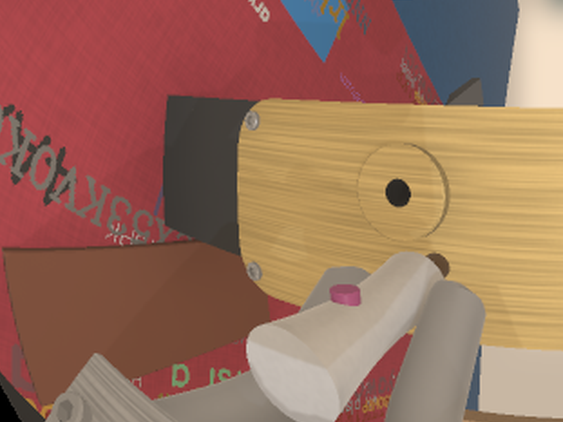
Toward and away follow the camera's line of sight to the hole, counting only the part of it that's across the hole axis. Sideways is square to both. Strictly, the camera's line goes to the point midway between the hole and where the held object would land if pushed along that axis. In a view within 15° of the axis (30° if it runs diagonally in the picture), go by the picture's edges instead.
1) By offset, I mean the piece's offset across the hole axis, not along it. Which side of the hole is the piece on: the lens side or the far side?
the lens side
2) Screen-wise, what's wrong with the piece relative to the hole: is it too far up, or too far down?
It's too far down on the screen.
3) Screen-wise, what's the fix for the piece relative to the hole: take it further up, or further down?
Take it further up on the screen.
